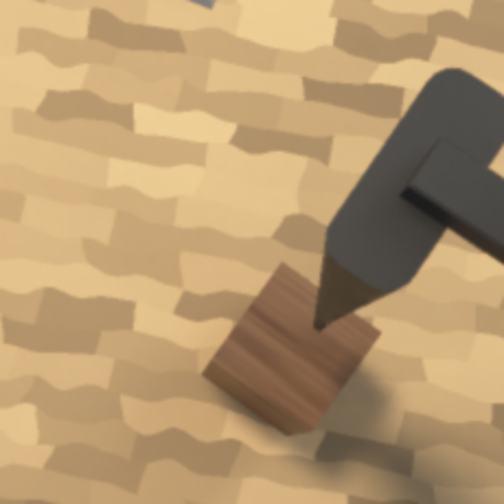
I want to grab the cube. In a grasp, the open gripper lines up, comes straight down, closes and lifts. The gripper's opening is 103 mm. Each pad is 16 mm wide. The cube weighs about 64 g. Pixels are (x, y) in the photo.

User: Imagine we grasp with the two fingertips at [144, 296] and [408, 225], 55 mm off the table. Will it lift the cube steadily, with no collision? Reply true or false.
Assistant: false
